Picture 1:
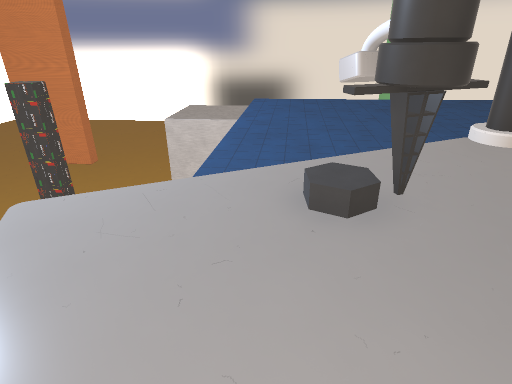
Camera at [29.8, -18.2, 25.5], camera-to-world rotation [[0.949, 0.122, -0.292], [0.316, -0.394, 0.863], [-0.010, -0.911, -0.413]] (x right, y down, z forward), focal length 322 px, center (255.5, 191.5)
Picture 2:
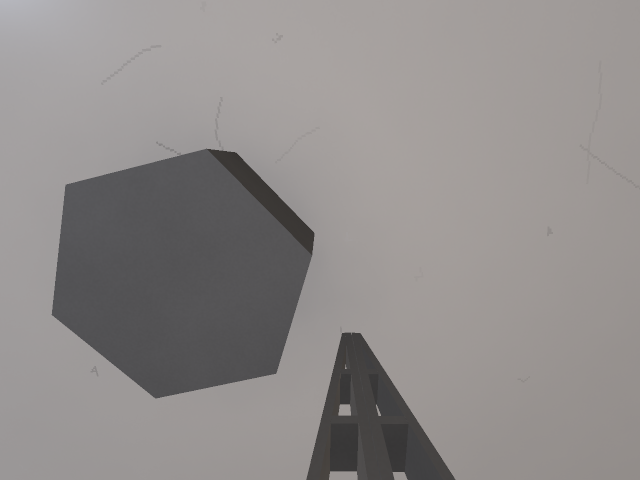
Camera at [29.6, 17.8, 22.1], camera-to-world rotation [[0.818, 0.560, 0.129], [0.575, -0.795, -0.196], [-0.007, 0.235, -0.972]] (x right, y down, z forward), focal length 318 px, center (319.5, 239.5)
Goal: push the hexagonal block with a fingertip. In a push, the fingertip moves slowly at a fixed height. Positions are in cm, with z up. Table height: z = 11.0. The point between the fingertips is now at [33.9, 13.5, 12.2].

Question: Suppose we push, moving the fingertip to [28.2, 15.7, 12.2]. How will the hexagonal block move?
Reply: It slides, and turns counterclockwise by about 35° (seen from above).

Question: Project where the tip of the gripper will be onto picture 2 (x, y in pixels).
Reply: [245, 191]

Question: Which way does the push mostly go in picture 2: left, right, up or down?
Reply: up

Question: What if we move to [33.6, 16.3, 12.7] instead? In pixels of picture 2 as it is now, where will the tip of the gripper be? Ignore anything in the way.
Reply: [399, 276]
